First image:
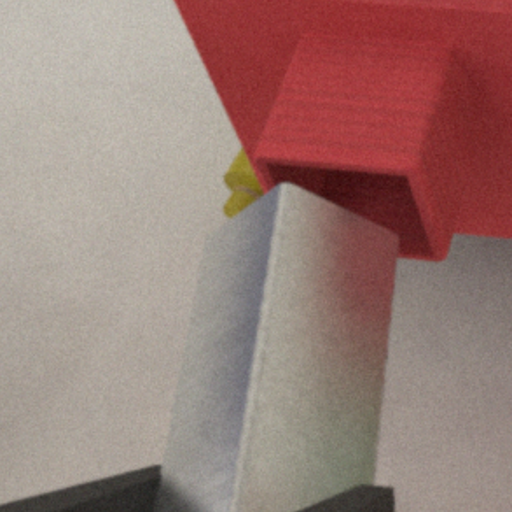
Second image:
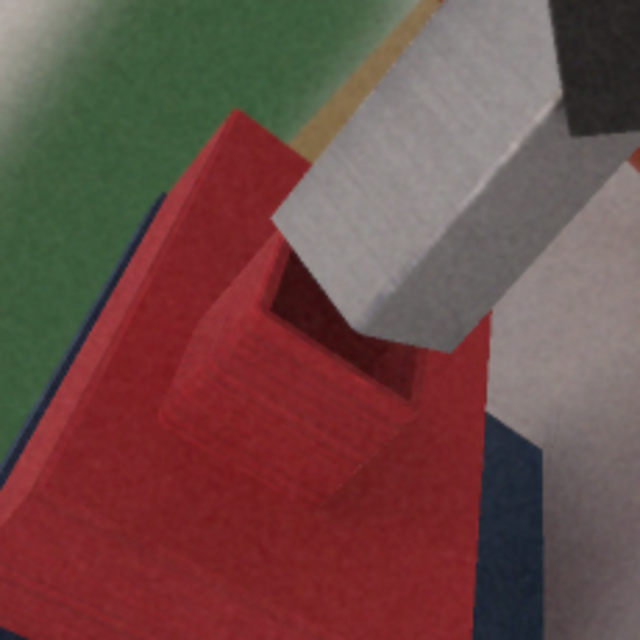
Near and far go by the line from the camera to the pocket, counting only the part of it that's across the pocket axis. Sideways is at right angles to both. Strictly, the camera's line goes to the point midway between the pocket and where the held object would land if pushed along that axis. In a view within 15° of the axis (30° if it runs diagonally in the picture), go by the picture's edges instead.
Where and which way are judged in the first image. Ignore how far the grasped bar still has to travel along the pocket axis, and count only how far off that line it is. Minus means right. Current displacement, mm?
5.3 mm

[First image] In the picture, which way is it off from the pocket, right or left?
left

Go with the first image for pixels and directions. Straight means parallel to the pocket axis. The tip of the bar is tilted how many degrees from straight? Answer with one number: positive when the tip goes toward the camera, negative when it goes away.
-4°

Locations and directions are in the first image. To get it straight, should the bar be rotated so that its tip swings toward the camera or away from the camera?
Toward the camera

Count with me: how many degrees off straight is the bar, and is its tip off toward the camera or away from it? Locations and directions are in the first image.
4 degrees, away from the camera.

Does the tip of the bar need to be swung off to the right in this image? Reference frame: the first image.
Yes.

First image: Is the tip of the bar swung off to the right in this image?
No.
